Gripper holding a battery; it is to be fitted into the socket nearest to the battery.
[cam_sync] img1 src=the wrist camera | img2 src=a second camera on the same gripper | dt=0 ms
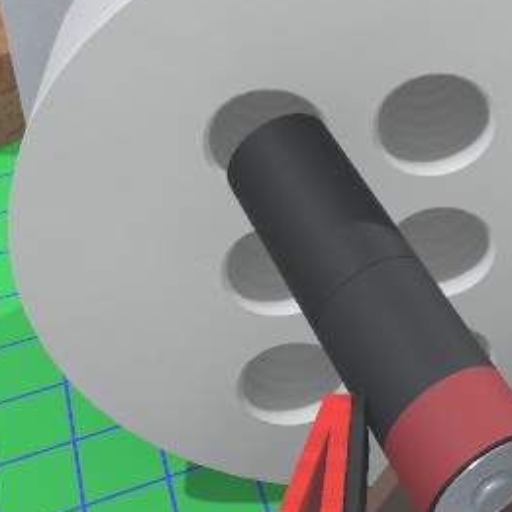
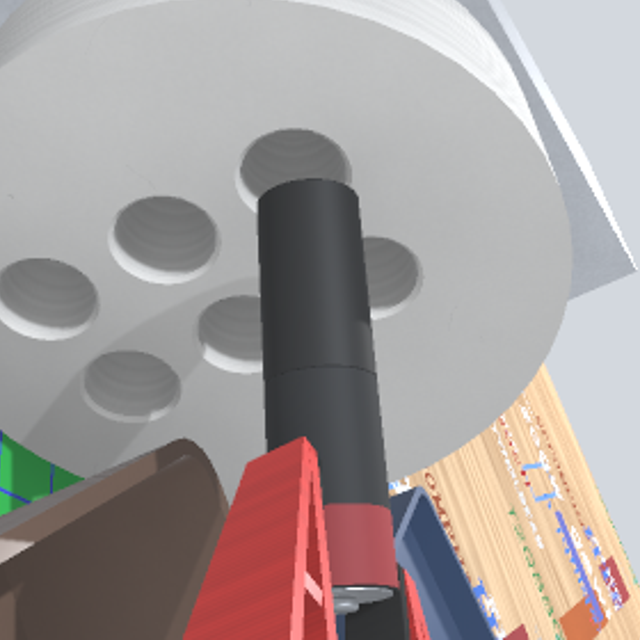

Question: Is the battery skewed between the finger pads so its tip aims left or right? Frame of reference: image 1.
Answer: Left
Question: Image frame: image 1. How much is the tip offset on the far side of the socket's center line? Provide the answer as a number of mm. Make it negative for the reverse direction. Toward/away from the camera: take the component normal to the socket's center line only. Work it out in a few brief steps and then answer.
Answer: Image 1: tip at [277, 155], socket at [267, 142]
Image 2: tip at [307, 201], socket at [293, 177]
Let g be the gap along the axis, d the offset away from image 1's camera, and s the offset to the right in image 1
s ≈ 1.3 mm
In image 1 it looks 1.7 mm out along the axis: 0.59 g + 0.81 d - 0.01 s = 1.7
In image 2 it looks 2.0 mm across the axis (right is positive): -0.9 d + 0.44 s = 2.0
Solving: g = 5.1 mm, d = -1.6 mm
Answer: -1.6
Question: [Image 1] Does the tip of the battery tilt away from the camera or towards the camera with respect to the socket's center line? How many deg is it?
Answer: Towards, 9°
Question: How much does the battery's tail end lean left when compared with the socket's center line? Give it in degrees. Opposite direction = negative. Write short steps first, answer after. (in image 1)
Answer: Tip at [277, 155]
50 mm back along its center line: [490, 486]
If it were straight, that would be at [282, 497]
The difference has a component of 215.9 px right
At about 10.65 px/mm, that's 215.9 / 10.65 = 20.3 mm
Its tail end leans asin(20.3 / 50) = 24° that way, so its tip points left
Answer: -24
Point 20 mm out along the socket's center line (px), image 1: [267, 244]
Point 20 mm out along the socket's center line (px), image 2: [293, 269]
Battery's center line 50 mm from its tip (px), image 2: [336, 598]
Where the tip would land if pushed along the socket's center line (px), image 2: [307, 180]
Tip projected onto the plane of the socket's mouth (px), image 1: [277, 132]
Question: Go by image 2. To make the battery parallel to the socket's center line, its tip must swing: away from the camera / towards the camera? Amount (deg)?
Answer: Away, 25°
